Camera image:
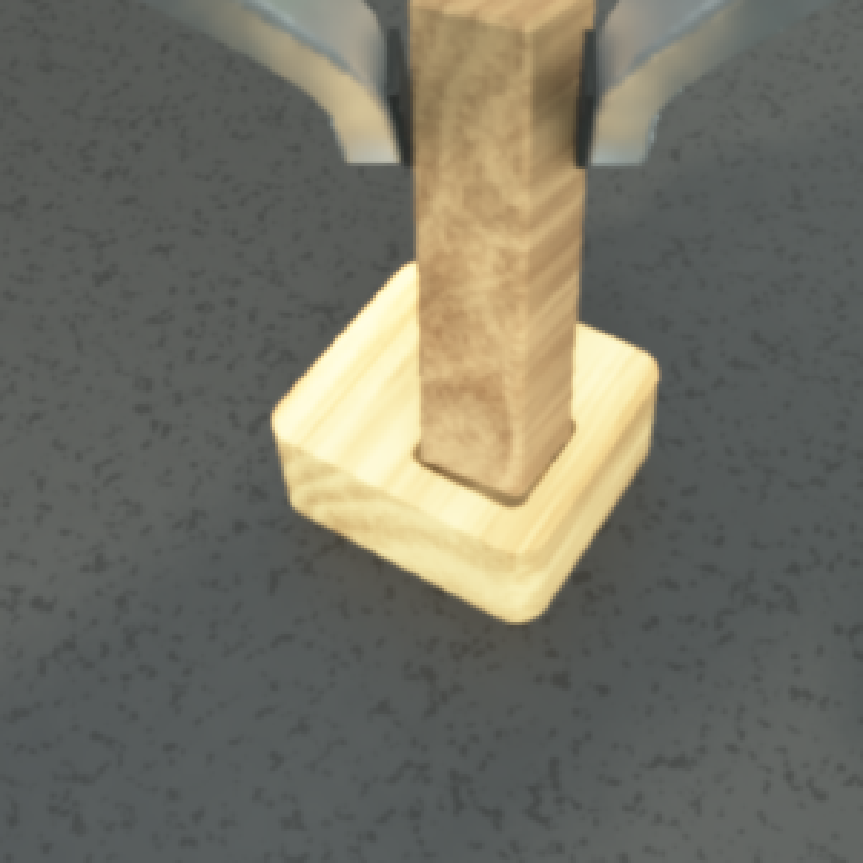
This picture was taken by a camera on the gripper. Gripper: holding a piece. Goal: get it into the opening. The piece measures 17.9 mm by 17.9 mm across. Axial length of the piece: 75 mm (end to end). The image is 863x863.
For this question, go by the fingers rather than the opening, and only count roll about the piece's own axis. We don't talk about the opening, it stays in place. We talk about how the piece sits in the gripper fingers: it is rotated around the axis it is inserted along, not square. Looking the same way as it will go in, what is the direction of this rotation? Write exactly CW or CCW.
CW
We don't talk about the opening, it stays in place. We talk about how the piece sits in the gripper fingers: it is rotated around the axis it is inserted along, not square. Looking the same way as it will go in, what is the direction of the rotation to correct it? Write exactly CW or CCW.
CCW
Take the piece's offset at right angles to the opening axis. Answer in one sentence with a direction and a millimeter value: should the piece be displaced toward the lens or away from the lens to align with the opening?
It should be displaced 3.9 mm away from the lens.
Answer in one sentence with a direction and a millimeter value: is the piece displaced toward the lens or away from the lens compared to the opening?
It is displaced 3.9 mm toward the lens.
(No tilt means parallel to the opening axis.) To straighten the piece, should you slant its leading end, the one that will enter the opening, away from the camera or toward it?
away
